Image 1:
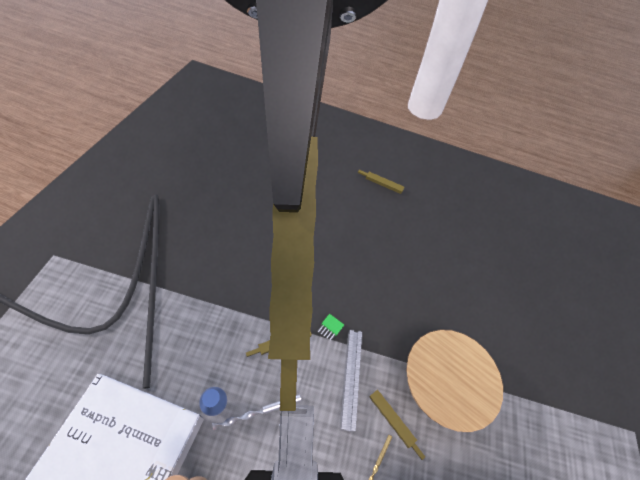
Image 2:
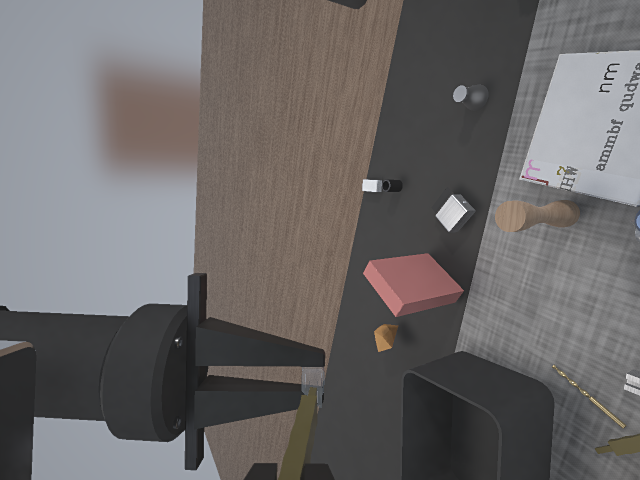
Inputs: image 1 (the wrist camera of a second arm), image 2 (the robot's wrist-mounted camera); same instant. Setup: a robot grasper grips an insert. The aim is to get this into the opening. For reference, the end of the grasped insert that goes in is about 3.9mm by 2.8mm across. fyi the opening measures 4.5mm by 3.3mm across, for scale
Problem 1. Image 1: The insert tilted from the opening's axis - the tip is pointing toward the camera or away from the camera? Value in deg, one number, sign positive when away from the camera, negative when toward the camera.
7
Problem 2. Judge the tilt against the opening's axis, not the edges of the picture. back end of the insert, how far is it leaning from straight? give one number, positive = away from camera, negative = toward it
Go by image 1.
-7°
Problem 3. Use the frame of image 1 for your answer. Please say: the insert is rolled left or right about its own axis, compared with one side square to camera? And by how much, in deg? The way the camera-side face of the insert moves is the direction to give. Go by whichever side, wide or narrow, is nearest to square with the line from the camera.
Unclear from this view: probably between 7 degrees left and 22 degrees right. A closer look or another angle would help.
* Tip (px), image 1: (287, 408)
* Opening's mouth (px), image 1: (297, 410)
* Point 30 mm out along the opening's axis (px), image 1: (302, 288)
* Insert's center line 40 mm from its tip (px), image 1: (293, 246)
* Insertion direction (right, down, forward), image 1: [-0.04, 1.00, -0.05]
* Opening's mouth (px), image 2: (313, 397)
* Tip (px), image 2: (313, 391)
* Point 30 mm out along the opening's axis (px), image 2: (314, 443)
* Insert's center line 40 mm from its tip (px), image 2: (298, 457)
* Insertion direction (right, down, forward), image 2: [-0.03, -0.04, 1.00]
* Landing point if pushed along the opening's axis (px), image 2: (313, 391)
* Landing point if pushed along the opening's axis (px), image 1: (287, 410)
